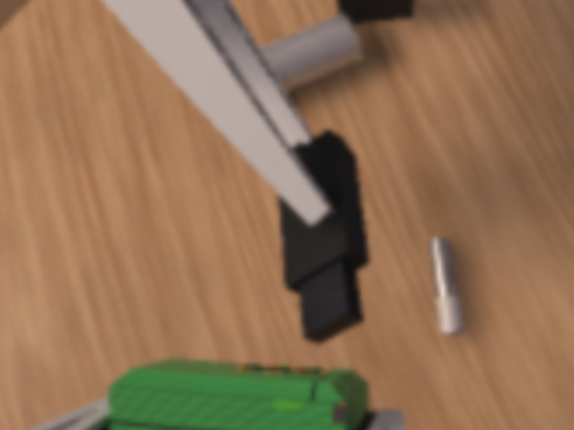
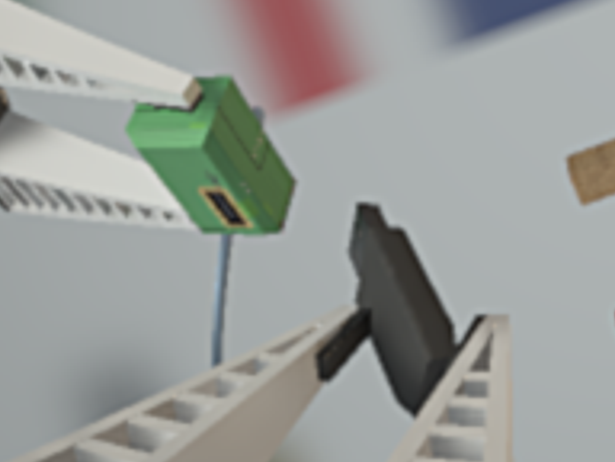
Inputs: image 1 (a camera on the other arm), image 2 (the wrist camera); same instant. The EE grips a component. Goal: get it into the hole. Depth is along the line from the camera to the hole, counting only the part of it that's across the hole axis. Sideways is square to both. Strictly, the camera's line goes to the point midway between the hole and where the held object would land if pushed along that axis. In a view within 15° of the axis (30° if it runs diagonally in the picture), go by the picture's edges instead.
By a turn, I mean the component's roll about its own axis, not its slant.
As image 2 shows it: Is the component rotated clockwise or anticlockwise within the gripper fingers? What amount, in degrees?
clockwise, 22°
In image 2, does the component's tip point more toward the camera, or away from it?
away
